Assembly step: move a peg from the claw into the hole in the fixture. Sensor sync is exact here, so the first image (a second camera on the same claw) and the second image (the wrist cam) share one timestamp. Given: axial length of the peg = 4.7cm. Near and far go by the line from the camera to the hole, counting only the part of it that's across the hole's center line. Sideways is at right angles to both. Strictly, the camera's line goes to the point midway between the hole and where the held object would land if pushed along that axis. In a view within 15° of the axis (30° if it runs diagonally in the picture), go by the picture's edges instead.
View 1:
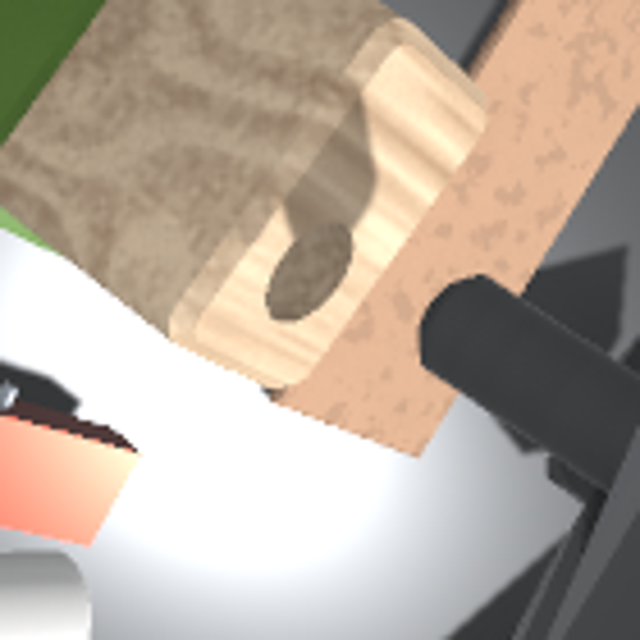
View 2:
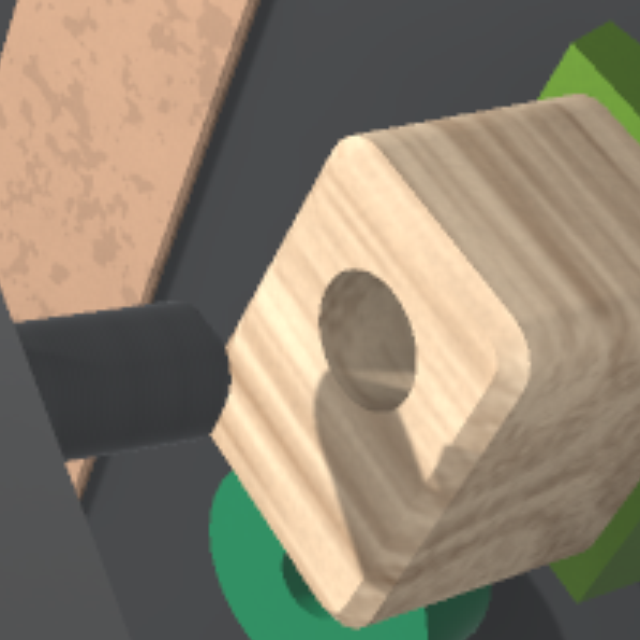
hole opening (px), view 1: (310, 273)
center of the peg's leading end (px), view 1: (440, 312)
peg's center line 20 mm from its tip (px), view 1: (604, 421)
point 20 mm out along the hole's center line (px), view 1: (456, 383)
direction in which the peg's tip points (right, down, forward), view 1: [-0.81, -0.53, 0.25]
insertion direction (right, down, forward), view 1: [-0.76, -0.54, 0.36]
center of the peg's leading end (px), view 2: (206, 366)
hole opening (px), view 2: (366, 340)
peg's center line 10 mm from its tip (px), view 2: (99, 382)
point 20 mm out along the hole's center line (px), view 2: (173, 389)
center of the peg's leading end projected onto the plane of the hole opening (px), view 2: (319, 338)
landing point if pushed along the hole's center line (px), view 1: (354, 248)
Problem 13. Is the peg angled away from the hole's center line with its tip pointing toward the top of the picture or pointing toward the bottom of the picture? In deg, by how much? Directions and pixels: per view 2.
down, 4°
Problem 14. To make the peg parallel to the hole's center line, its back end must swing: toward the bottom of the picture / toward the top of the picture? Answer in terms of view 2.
down
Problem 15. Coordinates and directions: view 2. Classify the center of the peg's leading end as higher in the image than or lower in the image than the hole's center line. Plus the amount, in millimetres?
higher, 1.1 mm
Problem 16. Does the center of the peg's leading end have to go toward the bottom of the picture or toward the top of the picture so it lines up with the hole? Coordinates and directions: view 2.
down
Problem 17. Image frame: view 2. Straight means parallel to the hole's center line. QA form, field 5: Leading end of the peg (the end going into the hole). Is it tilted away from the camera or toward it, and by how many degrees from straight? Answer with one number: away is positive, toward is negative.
-6°
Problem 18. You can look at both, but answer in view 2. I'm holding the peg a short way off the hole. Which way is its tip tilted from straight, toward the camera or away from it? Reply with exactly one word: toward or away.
toward
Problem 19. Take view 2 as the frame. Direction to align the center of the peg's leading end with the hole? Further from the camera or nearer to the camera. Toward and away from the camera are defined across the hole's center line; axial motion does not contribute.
nearer
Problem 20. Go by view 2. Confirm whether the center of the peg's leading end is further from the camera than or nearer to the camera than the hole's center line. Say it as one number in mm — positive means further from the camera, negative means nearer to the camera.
5.8
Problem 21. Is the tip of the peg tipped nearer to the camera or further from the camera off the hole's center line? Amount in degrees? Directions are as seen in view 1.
nearer, 7°
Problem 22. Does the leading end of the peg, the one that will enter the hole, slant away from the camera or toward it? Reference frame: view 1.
toward
